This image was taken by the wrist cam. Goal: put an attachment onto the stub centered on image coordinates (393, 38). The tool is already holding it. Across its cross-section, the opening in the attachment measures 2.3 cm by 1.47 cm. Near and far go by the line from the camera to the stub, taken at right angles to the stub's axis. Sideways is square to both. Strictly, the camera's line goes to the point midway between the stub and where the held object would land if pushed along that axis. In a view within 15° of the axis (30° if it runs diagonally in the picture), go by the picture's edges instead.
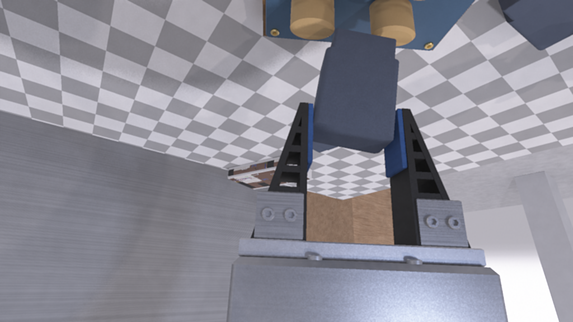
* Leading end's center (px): [359, 48]
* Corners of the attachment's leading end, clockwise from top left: [335, 26], [397, 38], [380, 67], [327, 57]
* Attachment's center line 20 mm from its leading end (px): [355, 82]
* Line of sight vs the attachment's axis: 48 degrees
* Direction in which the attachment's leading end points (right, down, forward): [0.19, -0.93, 0.31]
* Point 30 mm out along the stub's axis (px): [398, 90]
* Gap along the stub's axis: 8 mm
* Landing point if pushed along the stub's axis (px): [359, 35]
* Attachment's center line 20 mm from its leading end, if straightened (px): [361, 83]
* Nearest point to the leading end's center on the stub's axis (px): [394, 51]

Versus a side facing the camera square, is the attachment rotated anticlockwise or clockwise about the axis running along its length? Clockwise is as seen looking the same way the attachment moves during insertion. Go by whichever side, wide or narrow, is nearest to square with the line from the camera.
Clockwise

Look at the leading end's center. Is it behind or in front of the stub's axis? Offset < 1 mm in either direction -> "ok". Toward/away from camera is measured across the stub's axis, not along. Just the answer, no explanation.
In front

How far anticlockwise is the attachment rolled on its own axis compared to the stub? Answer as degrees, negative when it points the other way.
1

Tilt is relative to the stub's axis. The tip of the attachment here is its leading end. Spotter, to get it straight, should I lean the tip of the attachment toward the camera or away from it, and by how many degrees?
Toward the camera, 4°

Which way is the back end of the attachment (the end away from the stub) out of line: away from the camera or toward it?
Toward it

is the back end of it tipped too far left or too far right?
left

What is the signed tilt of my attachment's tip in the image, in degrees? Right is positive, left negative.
8°
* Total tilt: 9 degrees
